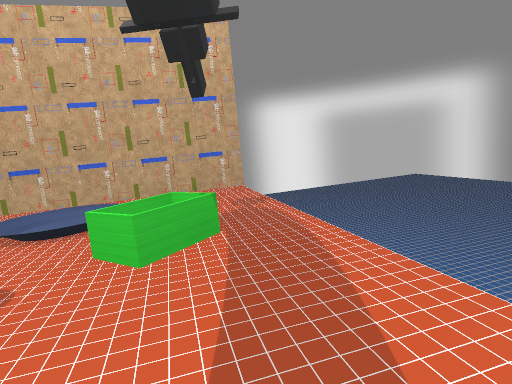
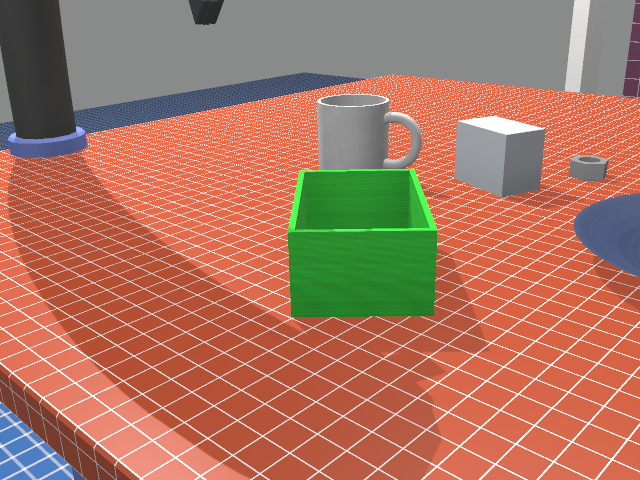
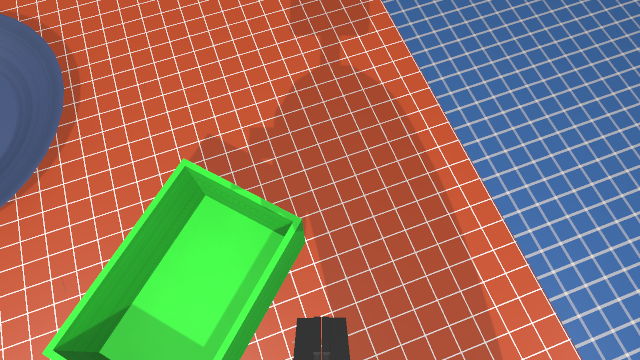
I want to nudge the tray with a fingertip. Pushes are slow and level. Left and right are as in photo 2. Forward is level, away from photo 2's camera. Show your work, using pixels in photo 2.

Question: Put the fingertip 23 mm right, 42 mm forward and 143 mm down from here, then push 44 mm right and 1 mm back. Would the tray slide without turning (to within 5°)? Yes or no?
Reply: Center of mass: (359, 243)
Path: (264, 212) to (324, 211)
Looking along the push, its line passes 39 mm left of the center of mass.
Pushing on the left turns it clockwise.
Answer: No
